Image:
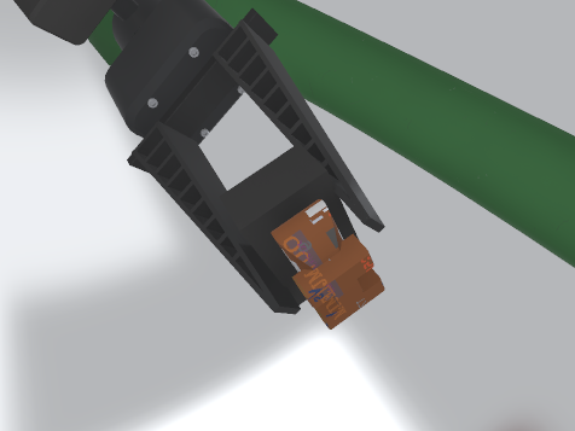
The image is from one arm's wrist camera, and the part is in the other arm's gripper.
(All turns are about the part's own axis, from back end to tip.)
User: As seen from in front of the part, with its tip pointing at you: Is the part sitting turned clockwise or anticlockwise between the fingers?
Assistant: clockwise

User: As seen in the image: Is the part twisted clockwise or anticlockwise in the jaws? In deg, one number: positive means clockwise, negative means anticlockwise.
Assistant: 20

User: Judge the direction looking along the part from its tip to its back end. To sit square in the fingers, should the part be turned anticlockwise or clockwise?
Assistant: anticlockwise
